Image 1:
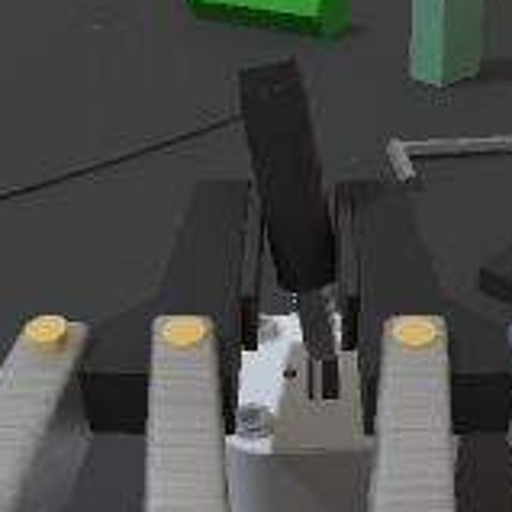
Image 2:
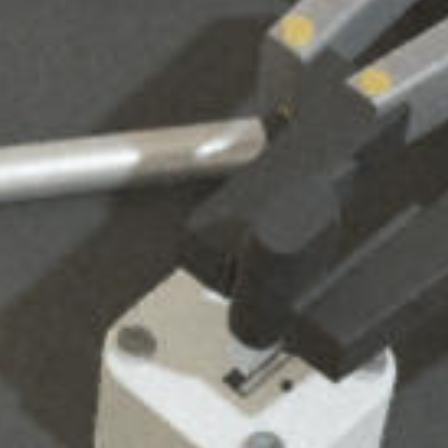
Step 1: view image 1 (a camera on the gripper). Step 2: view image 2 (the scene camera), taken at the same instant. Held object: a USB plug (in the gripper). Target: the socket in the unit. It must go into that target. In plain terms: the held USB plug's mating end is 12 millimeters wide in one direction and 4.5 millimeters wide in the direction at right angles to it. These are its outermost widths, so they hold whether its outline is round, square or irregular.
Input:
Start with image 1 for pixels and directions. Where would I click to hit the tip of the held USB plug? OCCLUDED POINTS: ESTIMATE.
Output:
(322, 341)
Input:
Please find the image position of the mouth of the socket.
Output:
(323, 373)
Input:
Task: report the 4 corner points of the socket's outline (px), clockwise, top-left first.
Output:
(307, 349), (337, 348), (340, 399), (308, 400)
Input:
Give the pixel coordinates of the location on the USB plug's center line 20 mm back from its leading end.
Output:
(298, 220)
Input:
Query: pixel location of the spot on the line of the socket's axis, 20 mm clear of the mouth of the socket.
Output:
(320, 266)
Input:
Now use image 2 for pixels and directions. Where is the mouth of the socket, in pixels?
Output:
(260, 365)
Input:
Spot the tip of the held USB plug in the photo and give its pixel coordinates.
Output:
(264, 341)
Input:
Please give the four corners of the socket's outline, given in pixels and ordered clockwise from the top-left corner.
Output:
(219, 379), (275, 332), (300, 351), (244, 399)
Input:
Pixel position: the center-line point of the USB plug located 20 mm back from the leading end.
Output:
(278, 286)
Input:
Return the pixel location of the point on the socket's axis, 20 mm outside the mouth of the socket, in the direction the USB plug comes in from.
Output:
(273, 286)
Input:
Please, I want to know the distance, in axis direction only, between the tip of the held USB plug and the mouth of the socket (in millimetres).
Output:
6.3
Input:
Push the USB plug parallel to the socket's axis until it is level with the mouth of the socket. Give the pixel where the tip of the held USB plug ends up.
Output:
(260, 365)
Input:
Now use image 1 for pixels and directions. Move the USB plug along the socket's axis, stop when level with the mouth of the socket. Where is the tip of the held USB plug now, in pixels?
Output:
(323, 373)
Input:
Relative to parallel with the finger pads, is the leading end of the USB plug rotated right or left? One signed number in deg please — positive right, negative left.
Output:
10
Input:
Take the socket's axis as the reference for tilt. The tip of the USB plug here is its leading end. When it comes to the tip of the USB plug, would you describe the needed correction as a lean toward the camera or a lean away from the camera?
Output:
Away
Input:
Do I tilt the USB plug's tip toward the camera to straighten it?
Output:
No.
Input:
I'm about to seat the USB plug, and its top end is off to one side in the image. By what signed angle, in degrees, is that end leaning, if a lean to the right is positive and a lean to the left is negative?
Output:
-8°
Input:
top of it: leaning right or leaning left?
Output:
left
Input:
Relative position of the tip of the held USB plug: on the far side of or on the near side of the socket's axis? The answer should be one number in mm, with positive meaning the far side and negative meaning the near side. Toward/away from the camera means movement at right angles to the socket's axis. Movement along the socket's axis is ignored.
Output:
0.0
